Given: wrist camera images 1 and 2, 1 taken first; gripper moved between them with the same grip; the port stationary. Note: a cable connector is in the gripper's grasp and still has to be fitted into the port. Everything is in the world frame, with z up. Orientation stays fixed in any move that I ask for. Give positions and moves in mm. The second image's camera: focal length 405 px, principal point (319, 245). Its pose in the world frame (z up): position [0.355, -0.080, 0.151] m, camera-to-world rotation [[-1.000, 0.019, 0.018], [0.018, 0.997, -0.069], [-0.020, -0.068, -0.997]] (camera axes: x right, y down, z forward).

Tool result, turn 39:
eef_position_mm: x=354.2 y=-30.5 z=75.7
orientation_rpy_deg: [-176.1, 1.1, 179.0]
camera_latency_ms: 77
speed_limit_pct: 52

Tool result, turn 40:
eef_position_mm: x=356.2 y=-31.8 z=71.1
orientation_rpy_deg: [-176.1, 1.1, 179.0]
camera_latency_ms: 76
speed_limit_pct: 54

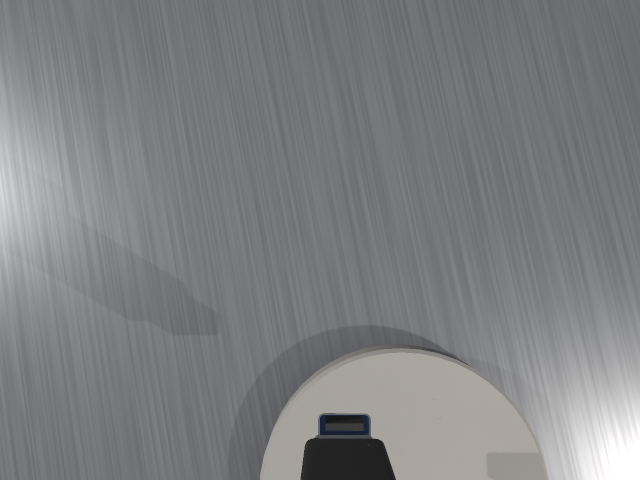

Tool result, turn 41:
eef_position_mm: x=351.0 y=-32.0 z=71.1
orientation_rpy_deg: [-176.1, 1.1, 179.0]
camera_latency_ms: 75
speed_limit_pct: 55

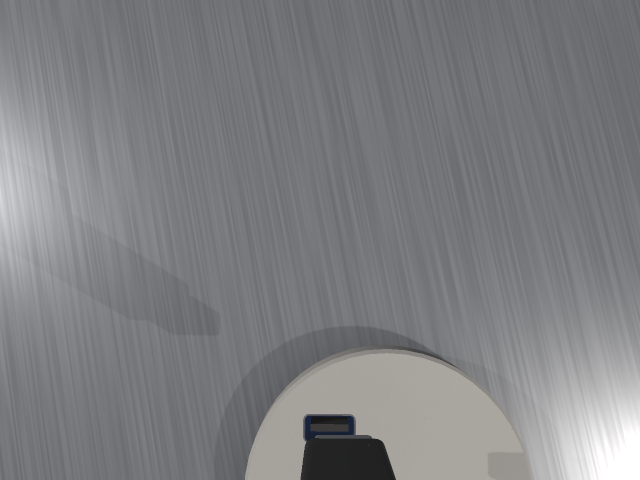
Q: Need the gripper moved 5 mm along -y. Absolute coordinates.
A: x=351.0 y=-37.0 z=71.1

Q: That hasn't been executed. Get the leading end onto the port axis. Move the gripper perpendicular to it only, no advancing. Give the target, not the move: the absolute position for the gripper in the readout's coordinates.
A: x=354.9 y=-28.2 z=71.1
